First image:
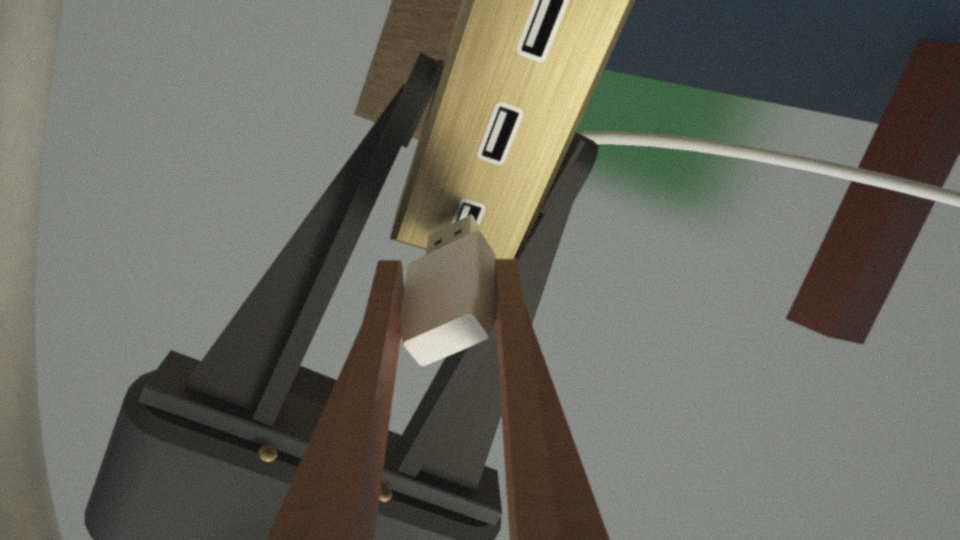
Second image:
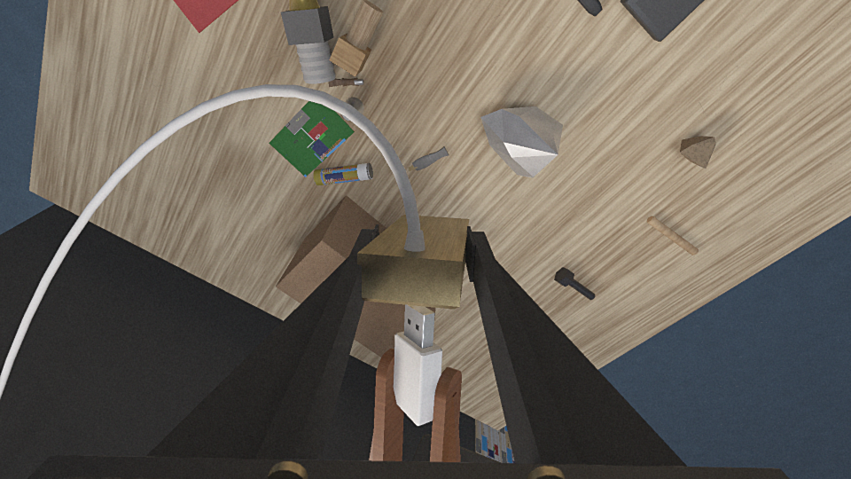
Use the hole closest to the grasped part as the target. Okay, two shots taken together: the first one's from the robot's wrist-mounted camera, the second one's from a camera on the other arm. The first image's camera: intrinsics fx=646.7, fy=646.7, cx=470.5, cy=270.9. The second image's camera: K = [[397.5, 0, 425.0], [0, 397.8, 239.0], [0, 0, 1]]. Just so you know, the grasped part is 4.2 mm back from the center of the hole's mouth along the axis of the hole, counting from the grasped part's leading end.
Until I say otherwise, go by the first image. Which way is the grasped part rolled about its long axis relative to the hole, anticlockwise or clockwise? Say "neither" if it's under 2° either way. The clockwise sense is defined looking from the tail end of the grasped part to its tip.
Clockwise
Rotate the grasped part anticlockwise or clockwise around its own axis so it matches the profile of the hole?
Anticlockwise
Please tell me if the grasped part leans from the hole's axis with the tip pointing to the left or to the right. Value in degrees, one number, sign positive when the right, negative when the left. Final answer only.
0
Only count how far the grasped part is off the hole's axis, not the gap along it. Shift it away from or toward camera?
Away
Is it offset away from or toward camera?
Toward
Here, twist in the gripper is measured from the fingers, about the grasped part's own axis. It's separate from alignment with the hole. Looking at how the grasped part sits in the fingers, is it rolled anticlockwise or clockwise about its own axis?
Anticlockwise
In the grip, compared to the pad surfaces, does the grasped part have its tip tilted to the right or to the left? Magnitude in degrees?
2° right
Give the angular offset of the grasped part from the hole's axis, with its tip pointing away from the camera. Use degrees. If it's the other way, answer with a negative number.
-2
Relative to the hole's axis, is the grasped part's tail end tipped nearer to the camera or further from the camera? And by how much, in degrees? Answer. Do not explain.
2° further
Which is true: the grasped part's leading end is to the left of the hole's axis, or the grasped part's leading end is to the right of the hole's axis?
Left
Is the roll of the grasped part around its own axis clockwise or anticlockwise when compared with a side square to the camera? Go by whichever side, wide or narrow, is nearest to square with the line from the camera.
Anticlockwise
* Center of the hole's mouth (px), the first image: (464, 225)
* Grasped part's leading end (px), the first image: (454, 231)
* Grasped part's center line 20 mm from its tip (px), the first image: (450, 281)
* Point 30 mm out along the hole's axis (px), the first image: (461, 297)
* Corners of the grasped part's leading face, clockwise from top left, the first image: (427, 235), (471, 213), (481, 228), (437, 249)
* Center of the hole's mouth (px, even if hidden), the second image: (412, 294)
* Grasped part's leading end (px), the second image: (419, 307)
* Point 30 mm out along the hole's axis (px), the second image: (409, 375)
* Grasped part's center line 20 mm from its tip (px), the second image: (417, 361)
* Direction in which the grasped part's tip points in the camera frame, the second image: [0.05, -0.98, -0.20]
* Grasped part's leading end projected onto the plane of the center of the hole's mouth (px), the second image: (420, 295)
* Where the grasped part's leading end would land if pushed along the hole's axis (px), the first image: (454, 223)
